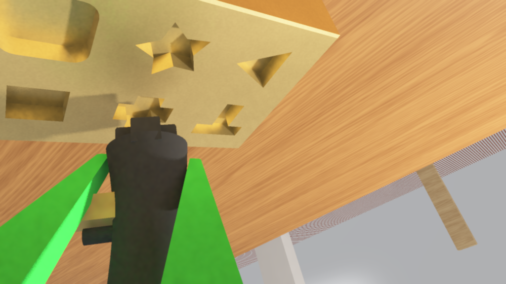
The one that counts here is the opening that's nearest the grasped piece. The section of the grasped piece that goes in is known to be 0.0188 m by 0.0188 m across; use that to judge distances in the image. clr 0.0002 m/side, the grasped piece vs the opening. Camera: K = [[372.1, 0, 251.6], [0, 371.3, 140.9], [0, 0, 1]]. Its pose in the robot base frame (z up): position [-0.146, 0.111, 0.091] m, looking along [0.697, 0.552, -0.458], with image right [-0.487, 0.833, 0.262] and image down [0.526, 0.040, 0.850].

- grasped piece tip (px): [146, 132]
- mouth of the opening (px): [143, 113]
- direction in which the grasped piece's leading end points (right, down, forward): [-0.19, -0.84, 0.51]
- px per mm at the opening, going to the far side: 1.6
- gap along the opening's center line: 0.0111 m
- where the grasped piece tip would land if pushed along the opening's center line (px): [142, 105]

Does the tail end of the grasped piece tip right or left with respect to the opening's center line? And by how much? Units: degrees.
4° left

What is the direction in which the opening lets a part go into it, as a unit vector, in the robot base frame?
[0.00, 0.00, -1.00]

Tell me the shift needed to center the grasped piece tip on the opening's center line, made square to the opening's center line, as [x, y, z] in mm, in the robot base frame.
[4.5, 1.6, 0.0]

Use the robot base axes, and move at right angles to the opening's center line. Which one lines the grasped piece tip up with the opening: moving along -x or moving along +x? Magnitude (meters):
0.0045 m +x

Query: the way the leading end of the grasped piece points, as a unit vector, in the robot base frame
[0.01, 0.09, -1.00]

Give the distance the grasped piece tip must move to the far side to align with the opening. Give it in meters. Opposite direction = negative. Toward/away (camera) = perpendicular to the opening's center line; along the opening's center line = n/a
0.0047

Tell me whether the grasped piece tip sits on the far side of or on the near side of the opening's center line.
near side

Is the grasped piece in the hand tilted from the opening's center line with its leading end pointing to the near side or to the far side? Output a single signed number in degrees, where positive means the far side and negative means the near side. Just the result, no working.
2

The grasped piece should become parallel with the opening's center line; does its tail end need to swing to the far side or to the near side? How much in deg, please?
2° to the far side

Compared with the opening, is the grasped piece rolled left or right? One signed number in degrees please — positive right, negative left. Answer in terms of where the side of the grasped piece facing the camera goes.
-20

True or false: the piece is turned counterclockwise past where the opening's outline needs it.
True
